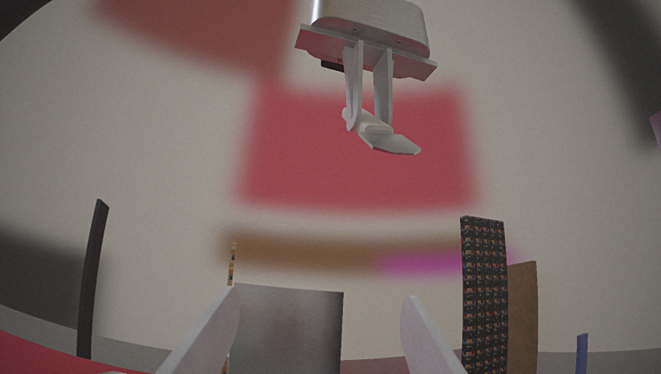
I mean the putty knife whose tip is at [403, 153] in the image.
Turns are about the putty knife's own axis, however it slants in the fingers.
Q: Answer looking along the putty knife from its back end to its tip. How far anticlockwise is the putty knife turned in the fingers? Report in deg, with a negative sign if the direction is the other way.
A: -8.5

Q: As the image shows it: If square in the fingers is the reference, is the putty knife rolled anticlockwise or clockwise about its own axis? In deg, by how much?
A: Anticlockwise, 8.5 degrees

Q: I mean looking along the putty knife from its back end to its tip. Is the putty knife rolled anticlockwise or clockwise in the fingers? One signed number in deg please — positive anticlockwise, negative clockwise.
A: -8.5

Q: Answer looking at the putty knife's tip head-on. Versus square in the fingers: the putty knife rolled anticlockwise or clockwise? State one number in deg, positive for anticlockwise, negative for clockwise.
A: +8.5
